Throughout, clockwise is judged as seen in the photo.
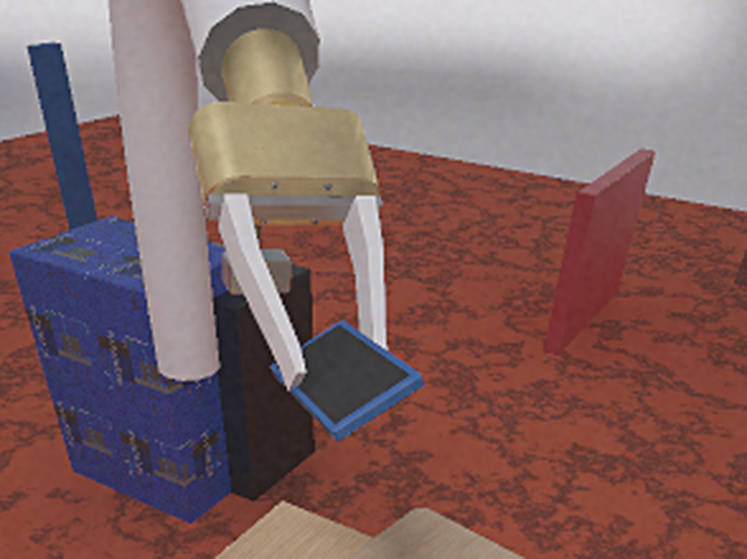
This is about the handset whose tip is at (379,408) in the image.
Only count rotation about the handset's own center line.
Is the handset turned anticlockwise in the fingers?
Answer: yes
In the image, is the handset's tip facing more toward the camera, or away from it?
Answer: toward
